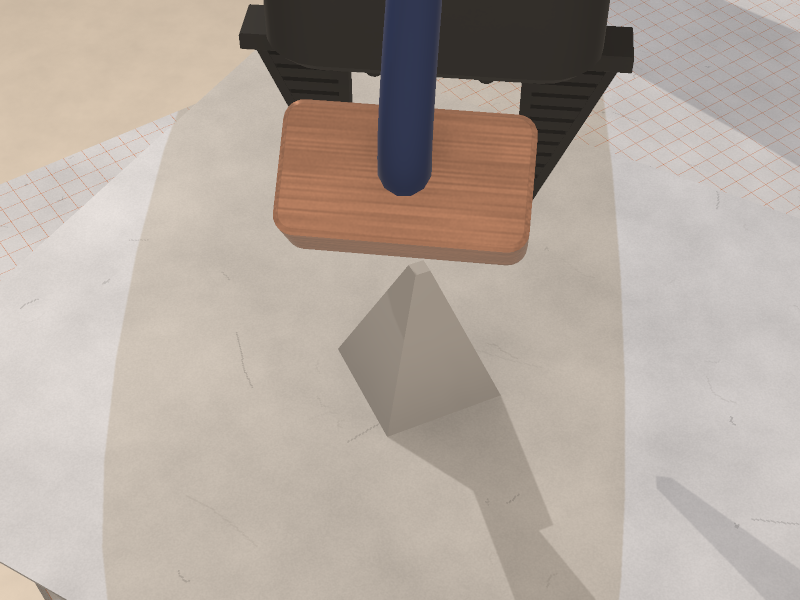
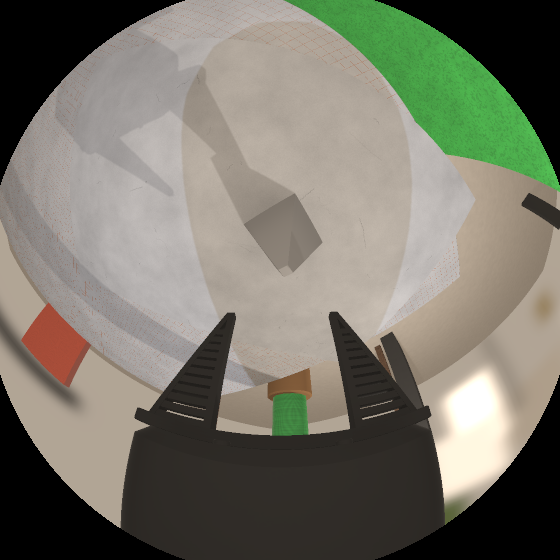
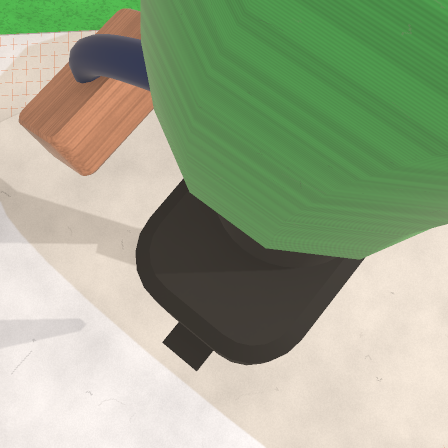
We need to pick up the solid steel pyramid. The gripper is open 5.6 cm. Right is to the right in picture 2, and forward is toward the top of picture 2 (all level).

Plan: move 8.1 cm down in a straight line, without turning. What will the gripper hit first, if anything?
The table
